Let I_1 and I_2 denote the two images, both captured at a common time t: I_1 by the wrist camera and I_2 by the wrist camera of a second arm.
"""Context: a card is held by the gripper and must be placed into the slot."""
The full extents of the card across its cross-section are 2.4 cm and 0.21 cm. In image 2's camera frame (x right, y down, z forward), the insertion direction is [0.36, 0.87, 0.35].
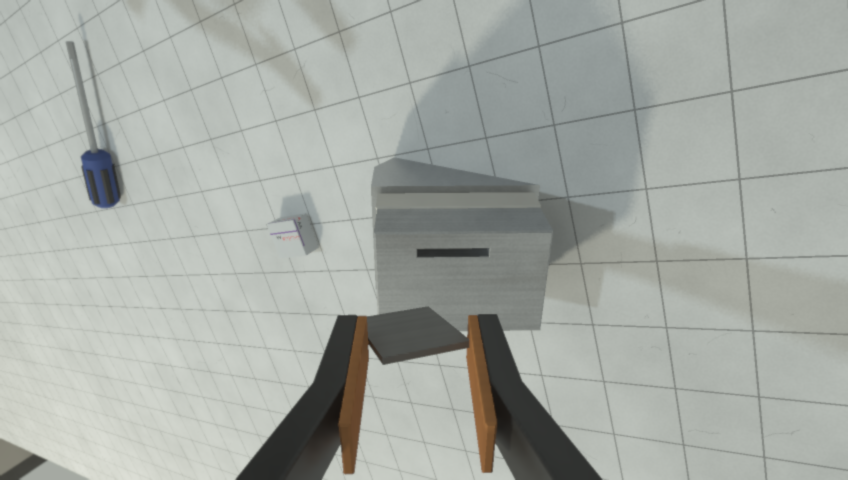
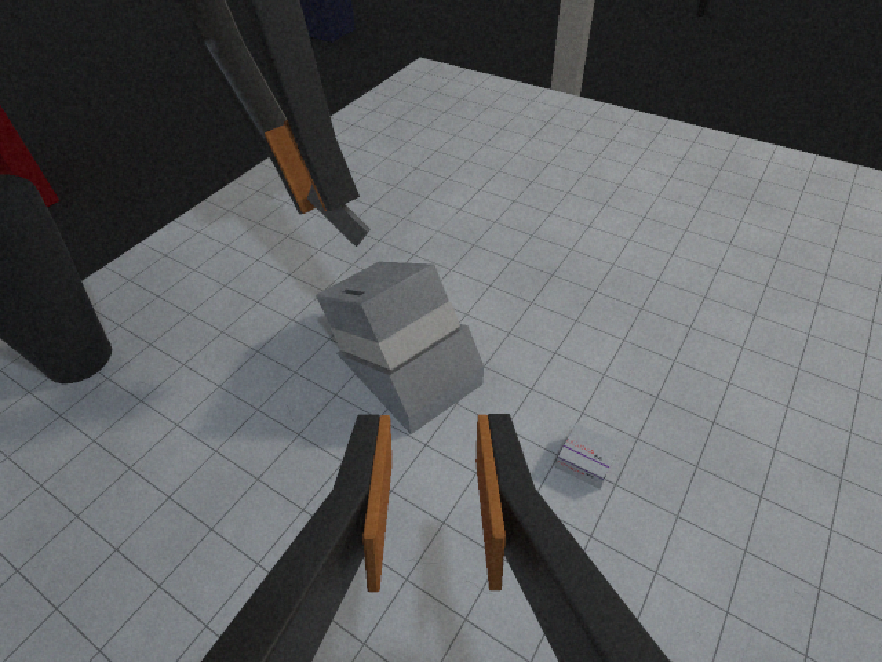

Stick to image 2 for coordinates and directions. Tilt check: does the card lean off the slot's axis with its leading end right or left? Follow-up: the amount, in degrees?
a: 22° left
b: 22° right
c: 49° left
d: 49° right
b

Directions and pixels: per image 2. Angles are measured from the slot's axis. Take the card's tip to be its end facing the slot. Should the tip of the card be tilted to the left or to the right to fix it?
The tip should be tilted to the left.

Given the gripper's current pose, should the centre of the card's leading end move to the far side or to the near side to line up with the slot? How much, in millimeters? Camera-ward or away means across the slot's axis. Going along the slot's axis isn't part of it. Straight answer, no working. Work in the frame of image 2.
16.5 mm to the far side

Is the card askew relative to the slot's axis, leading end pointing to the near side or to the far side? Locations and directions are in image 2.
near side

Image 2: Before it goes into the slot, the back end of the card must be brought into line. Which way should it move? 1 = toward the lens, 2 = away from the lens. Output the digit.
1

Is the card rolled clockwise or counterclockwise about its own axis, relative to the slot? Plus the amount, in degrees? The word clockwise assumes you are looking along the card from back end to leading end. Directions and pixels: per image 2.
0°

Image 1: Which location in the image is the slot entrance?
x=453, y=253

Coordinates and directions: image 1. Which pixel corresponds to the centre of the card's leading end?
x=392, y=315

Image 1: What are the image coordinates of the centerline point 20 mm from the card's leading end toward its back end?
x=413, y=336

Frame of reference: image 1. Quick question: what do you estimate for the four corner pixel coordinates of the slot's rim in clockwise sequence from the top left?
x=417, y=249, x=489, y=248, x=489, y=256, x=417, y=257

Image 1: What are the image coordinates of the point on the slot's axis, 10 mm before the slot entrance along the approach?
x=455, y=267

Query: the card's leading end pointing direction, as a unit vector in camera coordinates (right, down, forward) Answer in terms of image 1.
[-0.34, -0.16, 0.93]

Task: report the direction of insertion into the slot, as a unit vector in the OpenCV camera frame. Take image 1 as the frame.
[-0.03, -0.45, 0.89]

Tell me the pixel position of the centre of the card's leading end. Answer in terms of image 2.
x=363, y=238

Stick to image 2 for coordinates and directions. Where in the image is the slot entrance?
x=352, y=292

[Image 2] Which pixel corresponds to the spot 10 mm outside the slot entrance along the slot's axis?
x=343, y=274

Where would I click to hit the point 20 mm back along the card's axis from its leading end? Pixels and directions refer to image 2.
x=331, y=207

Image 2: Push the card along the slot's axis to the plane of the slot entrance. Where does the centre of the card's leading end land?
x=384, y=287

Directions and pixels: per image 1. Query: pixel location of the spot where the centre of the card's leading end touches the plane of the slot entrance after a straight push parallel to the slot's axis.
x=394, y=274
